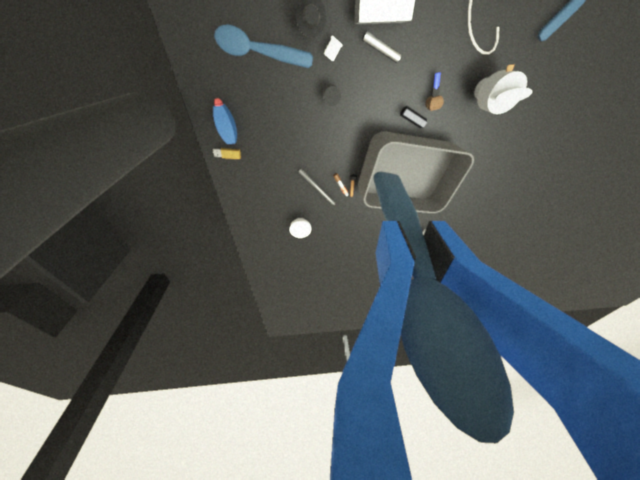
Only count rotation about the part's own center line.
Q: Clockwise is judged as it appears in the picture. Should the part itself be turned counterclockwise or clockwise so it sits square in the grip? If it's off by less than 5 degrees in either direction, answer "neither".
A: Counterclockwise
